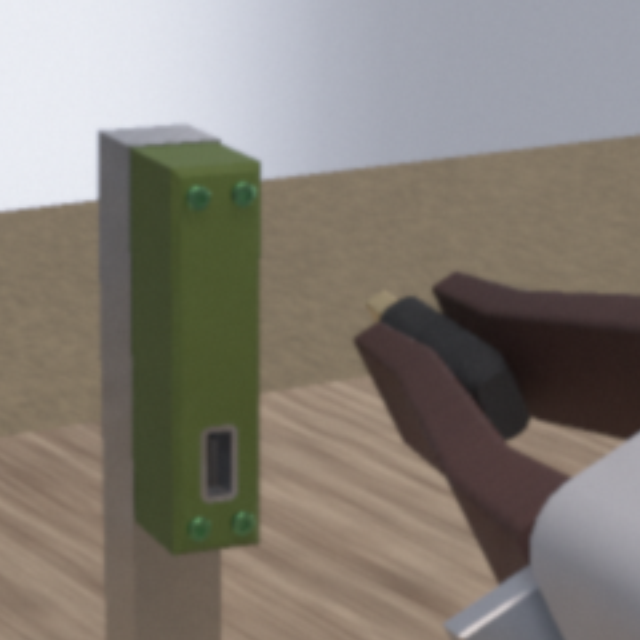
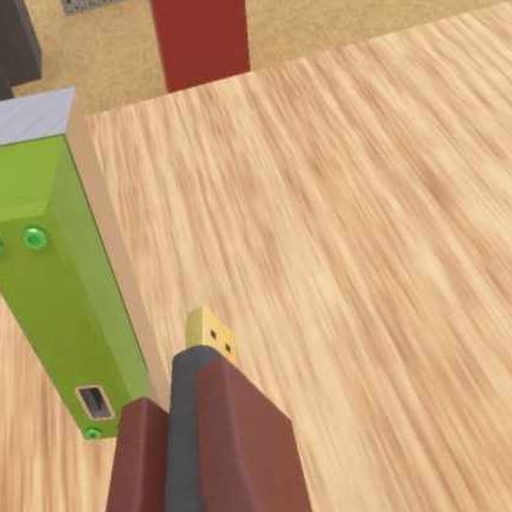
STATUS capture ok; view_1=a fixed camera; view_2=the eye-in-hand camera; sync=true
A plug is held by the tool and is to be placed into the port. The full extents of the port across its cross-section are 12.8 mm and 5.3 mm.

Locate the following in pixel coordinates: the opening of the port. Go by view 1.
[219, 463]
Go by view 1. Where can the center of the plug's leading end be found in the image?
[386, 321]
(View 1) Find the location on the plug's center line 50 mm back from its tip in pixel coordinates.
[500, 404]
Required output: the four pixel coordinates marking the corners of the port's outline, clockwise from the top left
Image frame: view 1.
[206, 432], [232, 429], [232, 494], [206, 497]
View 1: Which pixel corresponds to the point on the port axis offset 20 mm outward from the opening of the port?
[259, 494]
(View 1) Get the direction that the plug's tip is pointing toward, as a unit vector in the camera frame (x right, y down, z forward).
[-0.32, -0.35, 0.88]
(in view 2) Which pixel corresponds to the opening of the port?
[95, 403]
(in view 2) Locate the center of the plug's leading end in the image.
[211, 324]
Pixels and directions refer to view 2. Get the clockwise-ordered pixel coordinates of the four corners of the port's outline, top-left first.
[77, 389], [98, 386], [112, 416], [93, 418]
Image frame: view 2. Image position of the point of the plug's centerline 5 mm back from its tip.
[211, 342]
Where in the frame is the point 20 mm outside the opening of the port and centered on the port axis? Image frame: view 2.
[88, 471]
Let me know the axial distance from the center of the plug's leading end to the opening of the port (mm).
2 mm
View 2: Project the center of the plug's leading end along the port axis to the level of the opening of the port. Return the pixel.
[211, 317]
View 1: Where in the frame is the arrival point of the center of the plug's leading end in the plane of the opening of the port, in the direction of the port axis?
[382, 319]
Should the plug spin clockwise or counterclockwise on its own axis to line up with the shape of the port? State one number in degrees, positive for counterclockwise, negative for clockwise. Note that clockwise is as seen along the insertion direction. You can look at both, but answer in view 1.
-27
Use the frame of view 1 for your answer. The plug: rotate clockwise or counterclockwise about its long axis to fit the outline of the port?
clockwise
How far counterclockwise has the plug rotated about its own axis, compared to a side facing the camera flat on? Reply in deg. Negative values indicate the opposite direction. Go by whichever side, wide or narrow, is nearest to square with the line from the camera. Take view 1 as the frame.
-26
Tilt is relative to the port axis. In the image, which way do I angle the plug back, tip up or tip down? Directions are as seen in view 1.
Tip down
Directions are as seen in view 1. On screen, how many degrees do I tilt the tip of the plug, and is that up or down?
3°, down
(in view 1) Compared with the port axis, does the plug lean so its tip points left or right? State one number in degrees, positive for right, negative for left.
+2
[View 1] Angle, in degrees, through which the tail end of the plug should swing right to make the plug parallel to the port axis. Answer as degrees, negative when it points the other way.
+2
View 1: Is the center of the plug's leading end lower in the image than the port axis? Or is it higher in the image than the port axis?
higher
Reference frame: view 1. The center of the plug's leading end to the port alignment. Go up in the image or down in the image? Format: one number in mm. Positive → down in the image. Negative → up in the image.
+25
